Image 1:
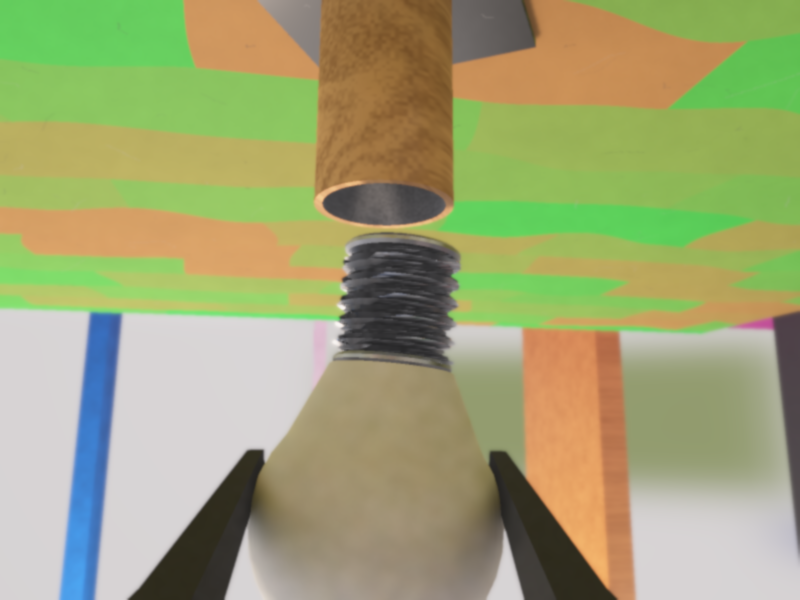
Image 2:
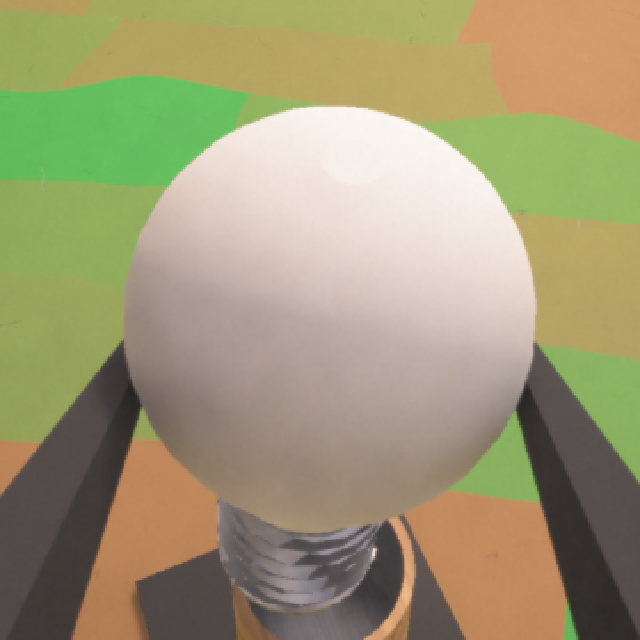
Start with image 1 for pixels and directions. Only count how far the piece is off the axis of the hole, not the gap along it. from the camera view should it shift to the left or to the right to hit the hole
to the left
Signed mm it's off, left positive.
-4.3 mm
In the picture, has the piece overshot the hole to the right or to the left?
It has overshot to the right.
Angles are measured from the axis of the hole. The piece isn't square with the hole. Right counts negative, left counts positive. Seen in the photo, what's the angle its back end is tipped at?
5.1°
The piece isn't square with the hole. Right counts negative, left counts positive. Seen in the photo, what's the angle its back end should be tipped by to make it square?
-5.1°
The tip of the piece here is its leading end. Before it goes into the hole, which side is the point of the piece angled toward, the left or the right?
It's angled toward the right.
